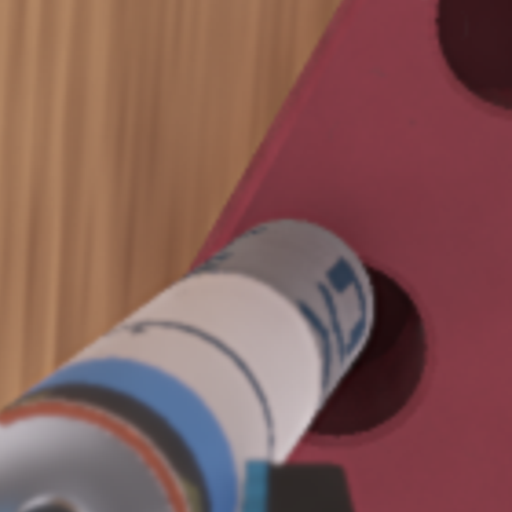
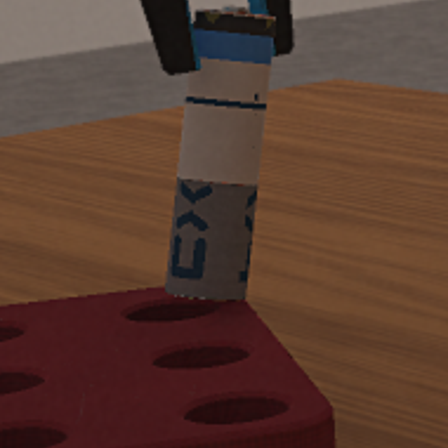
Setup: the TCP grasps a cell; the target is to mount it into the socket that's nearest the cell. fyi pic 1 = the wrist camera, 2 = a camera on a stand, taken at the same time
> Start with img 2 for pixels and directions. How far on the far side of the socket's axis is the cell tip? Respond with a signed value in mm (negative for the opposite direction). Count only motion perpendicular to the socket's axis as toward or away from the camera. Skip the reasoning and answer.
-2

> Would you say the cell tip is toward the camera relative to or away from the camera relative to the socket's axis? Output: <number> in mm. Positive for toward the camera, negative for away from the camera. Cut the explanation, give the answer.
2

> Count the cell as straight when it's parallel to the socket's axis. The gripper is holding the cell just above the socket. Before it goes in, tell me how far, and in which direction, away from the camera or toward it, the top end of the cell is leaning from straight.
8.0 degrees, away from the camera

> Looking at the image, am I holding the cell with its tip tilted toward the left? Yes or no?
Yes

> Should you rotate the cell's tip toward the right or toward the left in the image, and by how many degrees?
Toward the right, 10.0°
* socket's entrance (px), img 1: (337, 351)
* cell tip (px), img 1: (291, 301)
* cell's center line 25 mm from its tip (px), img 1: (228, 366)
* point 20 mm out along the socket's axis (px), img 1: (339, 407)
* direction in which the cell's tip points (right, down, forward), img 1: [0.22, -0.09, 0.97]
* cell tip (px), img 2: (205, 296)
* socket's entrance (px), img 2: (170, 309)
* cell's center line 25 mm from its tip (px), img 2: (217, 186)
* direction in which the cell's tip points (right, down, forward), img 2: [-0.10, 0.99, -0.03]
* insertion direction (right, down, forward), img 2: [0.04, 0.99, 0.14]
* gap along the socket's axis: 3 mm
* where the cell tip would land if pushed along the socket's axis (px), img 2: (206, 308)
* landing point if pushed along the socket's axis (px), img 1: (292, 294)

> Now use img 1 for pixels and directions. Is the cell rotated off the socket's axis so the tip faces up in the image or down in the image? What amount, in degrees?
0.2 degrees up

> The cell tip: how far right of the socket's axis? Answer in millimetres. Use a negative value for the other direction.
-5

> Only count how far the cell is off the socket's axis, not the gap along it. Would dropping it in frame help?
Yes

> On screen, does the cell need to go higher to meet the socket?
No
